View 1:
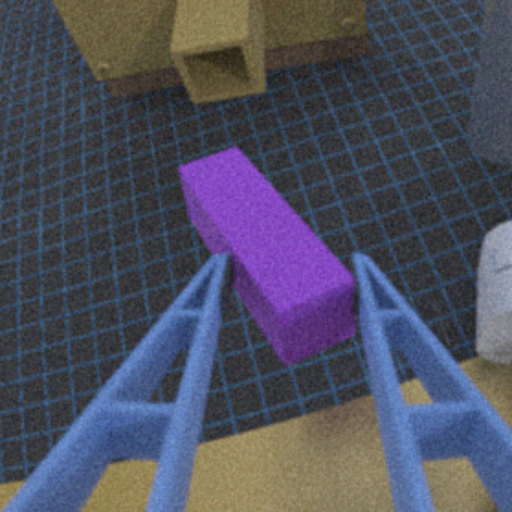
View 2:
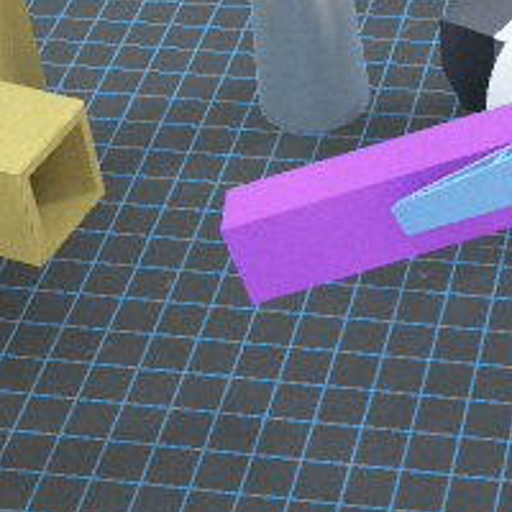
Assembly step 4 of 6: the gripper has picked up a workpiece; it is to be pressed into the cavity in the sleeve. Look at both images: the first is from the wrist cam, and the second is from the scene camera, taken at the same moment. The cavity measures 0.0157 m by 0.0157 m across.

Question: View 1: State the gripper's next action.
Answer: Swing the workpiece's tail end 22° to the left and 24° away from the viewer, pivoting on its tip. Roll it 11° anticlockwise, as seen from its tail end. Shift the workpiece 3.3 mm toward the viewer. Then push it straight in.
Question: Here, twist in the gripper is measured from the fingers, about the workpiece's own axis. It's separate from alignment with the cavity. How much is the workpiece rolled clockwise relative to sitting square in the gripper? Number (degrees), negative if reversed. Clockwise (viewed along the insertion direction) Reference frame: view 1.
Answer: -5
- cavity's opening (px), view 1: [218, 72]
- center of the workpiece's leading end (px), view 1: [212, 182]
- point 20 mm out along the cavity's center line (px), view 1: [215, 130]
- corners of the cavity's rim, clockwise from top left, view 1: [181, 56], [240, 45], [254, 88], [199, 97]
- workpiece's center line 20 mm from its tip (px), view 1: [247, 229]
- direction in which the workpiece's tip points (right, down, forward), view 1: [-0.46, -0.47, 0.75]
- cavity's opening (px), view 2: [64, 184]
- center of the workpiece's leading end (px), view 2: [239, 246]
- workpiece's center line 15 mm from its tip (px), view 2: [326, 220]
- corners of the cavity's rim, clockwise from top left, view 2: [80, 120], [97, 190], [48, 248], [28, 177]
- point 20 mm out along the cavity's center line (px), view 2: [168, 210]
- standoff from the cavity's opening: 33.2 mm
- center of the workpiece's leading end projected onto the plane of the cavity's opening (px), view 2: [65, 201]
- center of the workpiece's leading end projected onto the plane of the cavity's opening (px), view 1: [218, 81]
